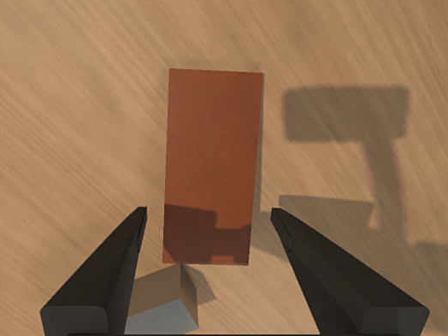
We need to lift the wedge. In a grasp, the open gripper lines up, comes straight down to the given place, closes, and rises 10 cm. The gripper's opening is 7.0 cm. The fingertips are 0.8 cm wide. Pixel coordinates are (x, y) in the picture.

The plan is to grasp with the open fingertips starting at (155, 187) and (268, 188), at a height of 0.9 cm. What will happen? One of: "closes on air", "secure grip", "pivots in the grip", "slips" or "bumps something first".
secure grip
